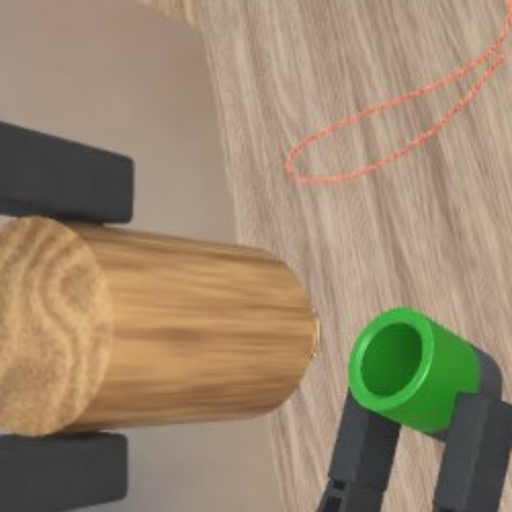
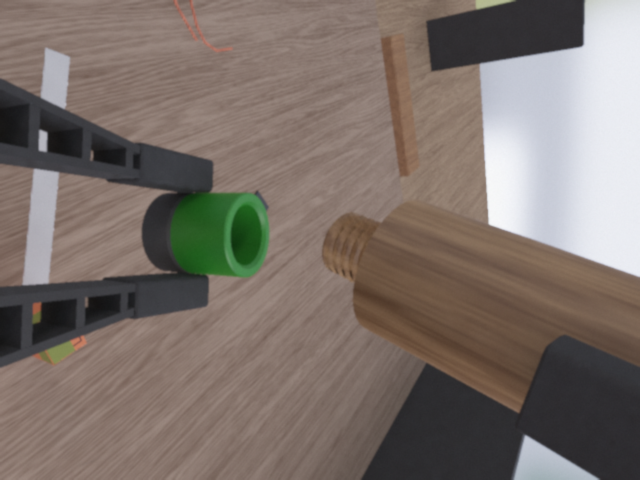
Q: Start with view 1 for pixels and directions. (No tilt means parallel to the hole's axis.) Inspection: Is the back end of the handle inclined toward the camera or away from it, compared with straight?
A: The back end is inclined 22° toward the camera.
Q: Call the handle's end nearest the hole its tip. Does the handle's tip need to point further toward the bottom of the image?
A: Yes
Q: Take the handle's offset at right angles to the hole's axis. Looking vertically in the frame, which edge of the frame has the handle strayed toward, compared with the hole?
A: The bottom edge
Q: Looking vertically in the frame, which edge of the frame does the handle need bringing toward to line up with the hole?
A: The top edge
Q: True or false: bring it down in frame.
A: False
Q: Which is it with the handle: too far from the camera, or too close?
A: Too close to the camera, 2.0 mm.
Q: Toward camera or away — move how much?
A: 2.0 mm away from the camera.
